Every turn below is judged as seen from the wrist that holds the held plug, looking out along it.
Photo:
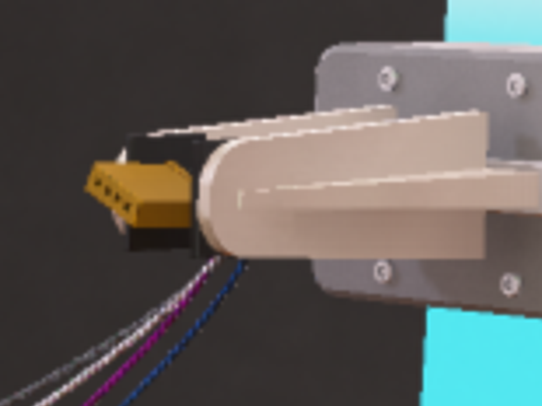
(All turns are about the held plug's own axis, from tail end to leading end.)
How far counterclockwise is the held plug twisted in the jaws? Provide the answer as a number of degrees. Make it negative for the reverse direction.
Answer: 24

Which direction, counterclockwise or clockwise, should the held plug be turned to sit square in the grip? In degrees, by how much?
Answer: clockwise, 24 degrees
